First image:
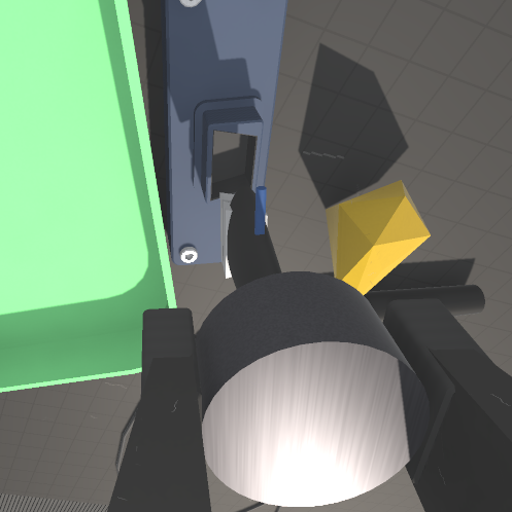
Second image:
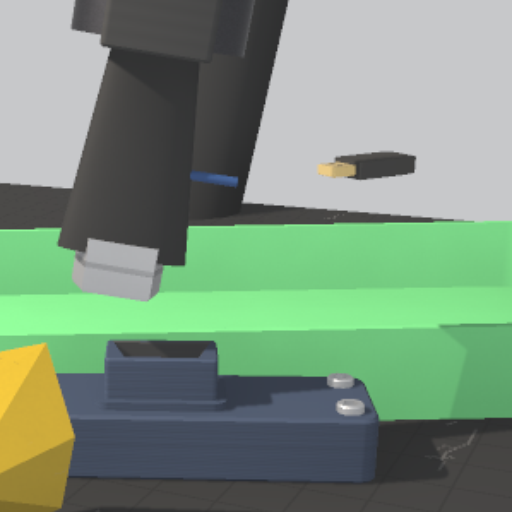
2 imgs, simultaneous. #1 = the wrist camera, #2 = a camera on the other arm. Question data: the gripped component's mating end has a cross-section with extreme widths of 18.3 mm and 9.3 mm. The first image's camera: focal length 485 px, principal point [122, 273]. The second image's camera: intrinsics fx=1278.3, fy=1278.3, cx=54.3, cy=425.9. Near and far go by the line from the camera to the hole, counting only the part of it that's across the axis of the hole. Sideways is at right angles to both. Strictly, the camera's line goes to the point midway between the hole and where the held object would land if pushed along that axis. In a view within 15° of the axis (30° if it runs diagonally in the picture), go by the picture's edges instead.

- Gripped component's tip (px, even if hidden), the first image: [238, 223]
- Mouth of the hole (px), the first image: [233, 165]
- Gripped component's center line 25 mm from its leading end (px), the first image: [257, 277]
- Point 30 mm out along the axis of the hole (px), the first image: [262, 236]
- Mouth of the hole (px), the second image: [161, 349]
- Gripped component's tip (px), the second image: [114, 292]
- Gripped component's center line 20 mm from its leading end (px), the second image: [131, 194]
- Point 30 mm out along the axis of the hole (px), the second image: [164, 204]
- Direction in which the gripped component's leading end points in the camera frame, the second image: [-0.15, 0.94, 0.30]
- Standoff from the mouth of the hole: 11.9 mm
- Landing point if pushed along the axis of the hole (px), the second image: [114, 348]
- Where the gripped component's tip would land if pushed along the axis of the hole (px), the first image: [229, 197]

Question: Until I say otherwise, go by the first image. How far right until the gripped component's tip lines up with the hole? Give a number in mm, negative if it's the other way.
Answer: 3.7

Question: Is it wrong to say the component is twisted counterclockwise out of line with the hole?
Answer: No

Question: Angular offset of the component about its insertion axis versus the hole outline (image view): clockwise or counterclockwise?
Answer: counterclockwise

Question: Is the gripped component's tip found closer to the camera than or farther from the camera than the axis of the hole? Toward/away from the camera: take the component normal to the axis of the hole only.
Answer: Farther

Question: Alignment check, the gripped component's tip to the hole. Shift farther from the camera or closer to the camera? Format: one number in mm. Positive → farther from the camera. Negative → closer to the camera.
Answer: -8.9

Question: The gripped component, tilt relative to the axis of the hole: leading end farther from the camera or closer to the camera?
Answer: Farther

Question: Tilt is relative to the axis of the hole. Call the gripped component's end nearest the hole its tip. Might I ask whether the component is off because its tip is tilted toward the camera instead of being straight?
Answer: No

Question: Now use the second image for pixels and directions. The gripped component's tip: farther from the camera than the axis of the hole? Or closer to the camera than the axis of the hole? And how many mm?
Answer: 0.5 mm farther

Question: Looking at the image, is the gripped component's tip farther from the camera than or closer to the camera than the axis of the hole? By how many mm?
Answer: 0.5 mm farther
